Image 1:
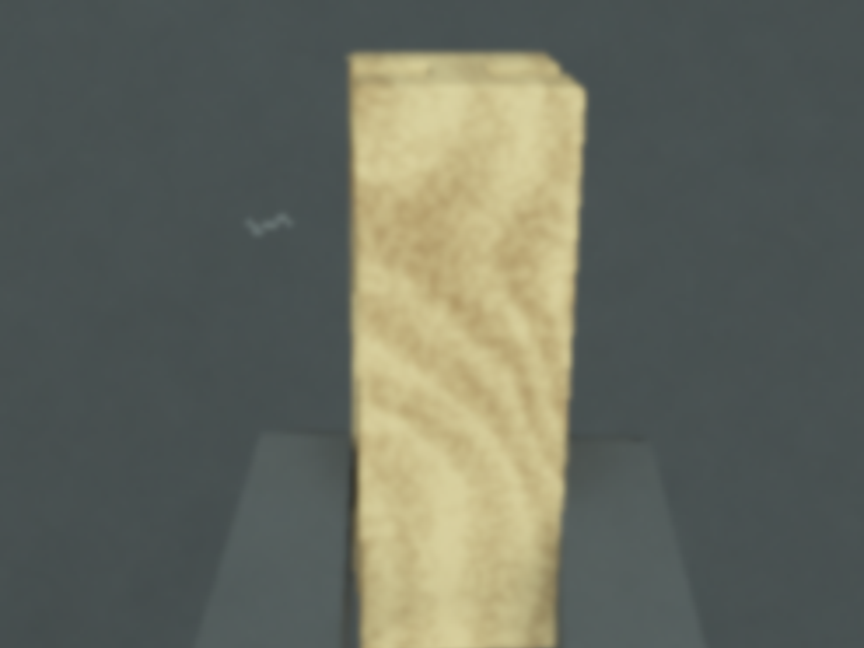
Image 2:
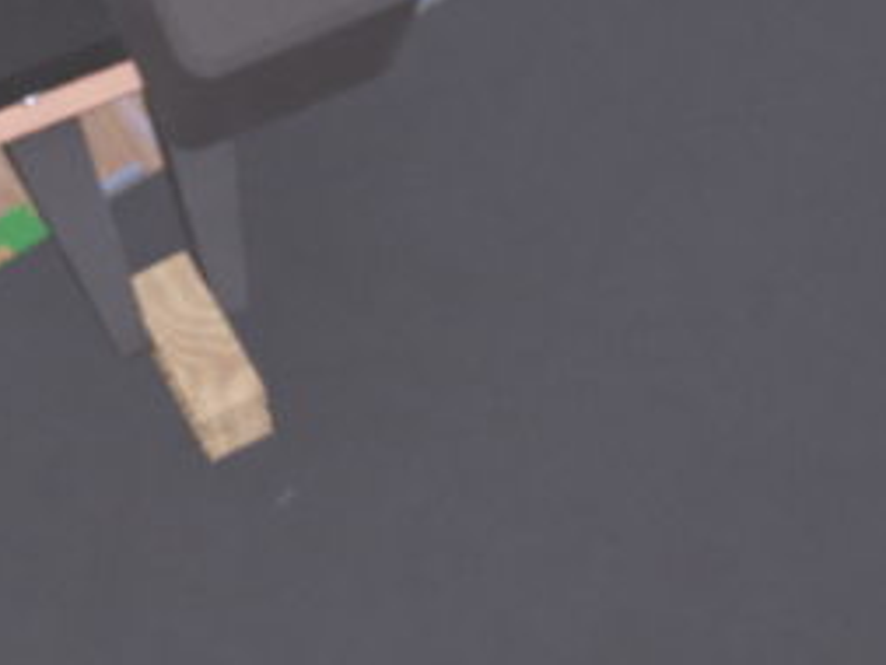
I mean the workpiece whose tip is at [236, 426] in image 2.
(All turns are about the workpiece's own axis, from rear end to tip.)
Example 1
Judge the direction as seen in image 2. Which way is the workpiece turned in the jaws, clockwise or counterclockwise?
Counterclockwise
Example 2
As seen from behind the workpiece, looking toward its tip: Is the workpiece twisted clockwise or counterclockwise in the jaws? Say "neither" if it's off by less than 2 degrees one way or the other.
Clockwise
